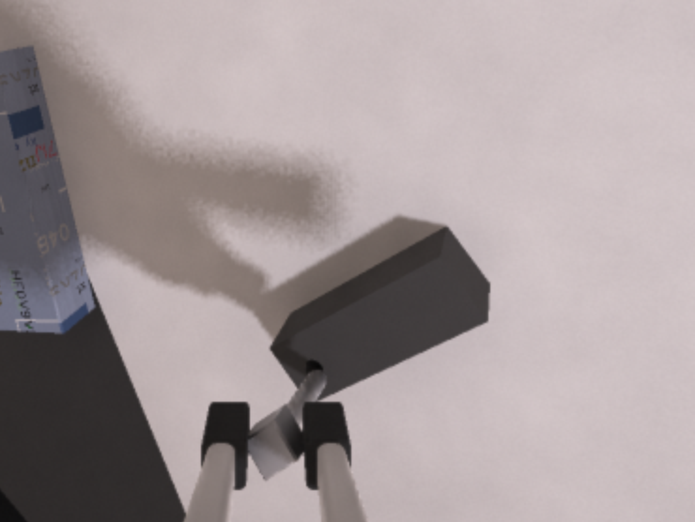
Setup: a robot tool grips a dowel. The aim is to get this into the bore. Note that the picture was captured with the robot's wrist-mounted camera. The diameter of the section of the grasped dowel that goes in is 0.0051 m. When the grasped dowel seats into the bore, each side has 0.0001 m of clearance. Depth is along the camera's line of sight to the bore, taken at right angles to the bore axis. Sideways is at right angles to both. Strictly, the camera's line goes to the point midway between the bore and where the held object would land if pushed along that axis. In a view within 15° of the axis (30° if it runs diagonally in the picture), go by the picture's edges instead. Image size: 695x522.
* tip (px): (319, 376)
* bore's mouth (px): (314, 368)
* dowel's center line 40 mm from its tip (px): (271, 447)
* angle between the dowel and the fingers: 19 degrees
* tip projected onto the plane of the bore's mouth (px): (319, 374)
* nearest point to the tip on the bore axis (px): (313, 370)
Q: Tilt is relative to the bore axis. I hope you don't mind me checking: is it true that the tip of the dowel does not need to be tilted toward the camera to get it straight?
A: No
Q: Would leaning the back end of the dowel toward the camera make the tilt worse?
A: Yes
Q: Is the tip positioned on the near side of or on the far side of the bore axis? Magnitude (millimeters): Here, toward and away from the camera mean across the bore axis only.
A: far side, 1 mm
